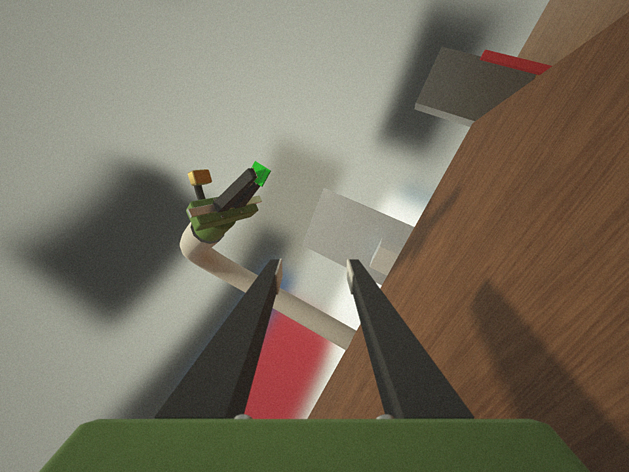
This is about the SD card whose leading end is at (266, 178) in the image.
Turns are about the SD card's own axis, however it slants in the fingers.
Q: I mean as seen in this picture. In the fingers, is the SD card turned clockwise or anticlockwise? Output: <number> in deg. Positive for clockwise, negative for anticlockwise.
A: 28
